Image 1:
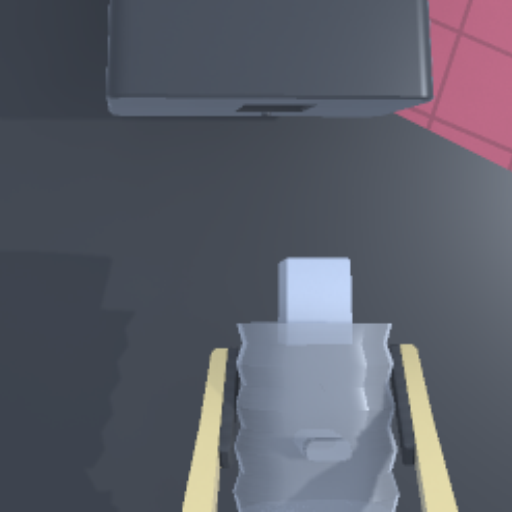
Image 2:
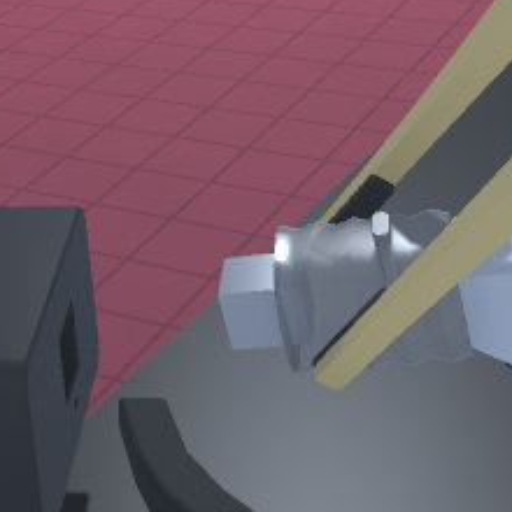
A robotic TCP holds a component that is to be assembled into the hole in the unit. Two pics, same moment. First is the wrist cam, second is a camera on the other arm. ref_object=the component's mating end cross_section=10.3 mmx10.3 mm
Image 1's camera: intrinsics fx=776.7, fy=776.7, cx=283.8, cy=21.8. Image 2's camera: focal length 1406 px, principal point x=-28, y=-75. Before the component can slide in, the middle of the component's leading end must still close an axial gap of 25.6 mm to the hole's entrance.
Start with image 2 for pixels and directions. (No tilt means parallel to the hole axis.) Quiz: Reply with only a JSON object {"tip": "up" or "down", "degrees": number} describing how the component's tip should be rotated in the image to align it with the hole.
{"tip": "up", "degrees": 5.8}
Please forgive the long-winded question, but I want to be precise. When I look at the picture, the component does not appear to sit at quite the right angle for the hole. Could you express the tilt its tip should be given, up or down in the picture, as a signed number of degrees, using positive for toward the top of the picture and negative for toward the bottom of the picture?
+5.8°
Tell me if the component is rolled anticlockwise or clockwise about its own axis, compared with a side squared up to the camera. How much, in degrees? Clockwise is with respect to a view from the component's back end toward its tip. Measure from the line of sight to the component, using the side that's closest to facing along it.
Anticlockwise, 33.1 degrees
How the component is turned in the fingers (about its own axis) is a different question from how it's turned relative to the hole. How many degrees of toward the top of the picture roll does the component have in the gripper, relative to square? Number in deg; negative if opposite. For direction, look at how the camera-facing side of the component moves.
9.5
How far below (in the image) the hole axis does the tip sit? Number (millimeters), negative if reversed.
-8.1
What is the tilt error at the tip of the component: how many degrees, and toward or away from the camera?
6.6° away from the camera
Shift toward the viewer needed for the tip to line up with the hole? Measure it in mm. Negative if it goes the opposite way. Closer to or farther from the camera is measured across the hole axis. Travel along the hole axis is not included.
0.7
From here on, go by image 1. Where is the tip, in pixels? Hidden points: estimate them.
x=313, y=260
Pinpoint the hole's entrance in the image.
x=275, y=108
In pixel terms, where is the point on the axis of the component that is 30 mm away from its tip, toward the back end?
x=315, y=467
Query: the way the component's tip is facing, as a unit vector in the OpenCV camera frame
[0.00, -0.94, 0.35]
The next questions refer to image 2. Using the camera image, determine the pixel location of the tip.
x=227, y=303
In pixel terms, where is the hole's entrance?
x=69, y=353
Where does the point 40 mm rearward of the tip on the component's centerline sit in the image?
x=489, y=279
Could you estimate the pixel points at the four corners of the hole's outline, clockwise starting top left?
x=71, y=302, x=78, y=364, x=67, y=405, x=59, y=340
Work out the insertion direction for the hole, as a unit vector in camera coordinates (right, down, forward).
[-0.97, 0.05, 0.25]
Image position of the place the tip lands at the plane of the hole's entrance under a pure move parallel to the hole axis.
x=70, y=301
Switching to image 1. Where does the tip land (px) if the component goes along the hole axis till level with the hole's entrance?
x=309, y=104
